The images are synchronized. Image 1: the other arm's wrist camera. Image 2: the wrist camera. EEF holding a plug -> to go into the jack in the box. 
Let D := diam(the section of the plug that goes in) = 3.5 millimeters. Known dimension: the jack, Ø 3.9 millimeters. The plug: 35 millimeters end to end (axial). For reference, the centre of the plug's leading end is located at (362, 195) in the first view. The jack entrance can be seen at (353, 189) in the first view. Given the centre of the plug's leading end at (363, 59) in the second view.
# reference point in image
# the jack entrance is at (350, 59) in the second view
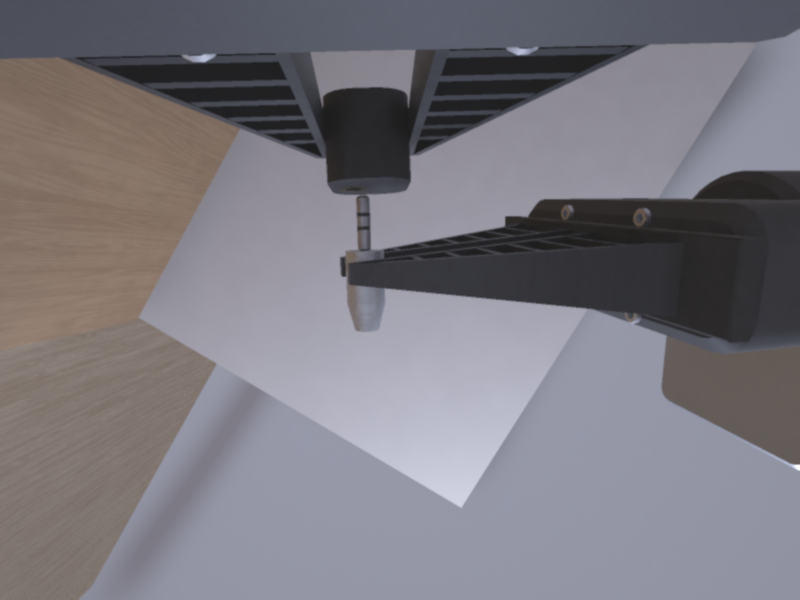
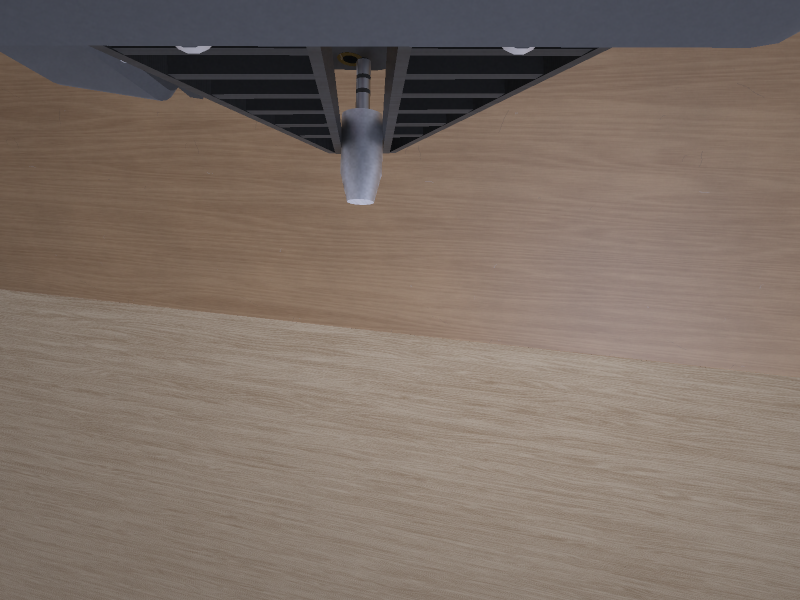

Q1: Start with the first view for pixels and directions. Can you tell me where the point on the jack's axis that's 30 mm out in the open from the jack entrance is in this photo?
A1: (359, 309)

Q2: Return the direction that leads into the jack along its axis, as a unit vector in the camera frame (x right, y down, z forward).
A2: [-0.04, -0.99, -0.09]

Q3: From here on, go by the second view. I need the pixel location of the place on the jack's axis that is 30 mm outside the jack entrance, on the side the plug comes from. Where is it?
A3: (339, 177)

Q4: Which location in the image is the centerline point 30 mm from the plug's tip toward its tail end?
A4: (361, 181)

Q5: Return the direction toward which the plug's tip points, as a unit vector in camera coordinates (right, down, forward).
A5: [0.02, -1.00, 0.02]

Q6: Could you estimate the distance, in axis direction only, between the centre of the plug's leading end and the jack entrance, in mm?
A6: 1 mm

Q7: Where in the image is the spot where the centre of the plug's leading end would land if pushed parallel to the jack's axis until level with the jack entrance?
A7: (364, 54)

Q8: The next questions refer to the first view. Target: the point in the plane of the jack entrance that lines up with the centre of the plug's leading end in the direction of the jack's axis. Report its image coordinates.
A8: (362, 191)

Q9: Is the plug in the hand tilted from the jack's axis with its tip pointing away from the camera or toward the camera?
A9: toward

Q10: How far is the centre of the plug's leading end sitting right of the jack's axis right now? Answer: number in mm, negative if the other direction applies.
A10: 2

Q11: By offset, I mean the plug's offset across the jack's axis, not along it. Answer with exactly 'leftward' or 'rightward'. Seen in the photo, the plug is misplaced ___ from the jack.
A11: rightward

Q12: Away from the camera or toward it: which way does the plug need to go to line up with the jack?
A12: toward

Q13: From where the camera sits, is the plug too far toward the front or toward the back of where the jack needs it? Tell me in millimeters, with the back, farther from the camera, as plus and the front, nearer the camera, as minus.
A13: +4 mm
